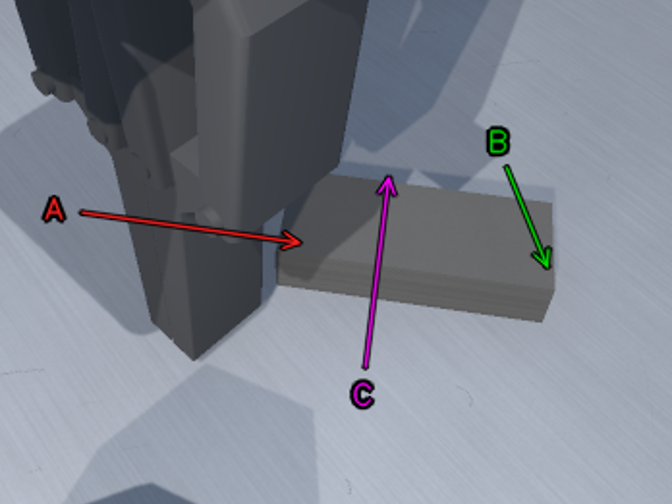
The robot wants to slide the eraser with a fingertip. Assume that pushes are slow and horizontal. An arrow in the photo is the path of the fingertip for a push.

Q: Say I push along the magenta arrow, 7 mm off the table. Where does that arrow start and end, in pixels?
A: From (365, 367) to (388, 178)

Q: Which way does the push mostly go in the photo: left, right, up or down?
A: up

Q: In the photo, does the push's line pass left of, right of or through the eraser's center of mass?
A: Left of it

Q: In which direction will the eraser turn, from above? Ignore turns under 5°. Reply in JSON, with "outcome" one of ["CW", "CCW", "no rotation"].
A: {"outcome": "CW"}
